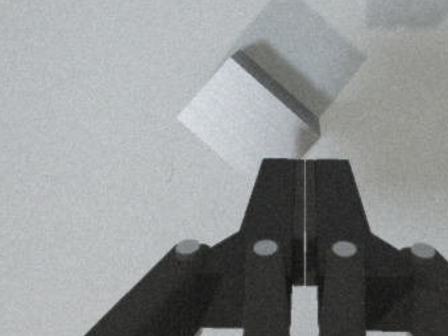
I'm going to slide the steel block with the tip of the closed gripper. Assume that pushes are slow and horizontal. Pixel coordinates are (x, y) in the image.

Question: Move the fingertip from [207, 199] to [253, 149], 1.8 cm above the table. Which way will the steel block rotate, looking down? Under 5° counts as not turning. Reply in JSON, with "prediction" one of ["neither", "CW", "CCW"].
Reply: {"prediction": "CCW"}
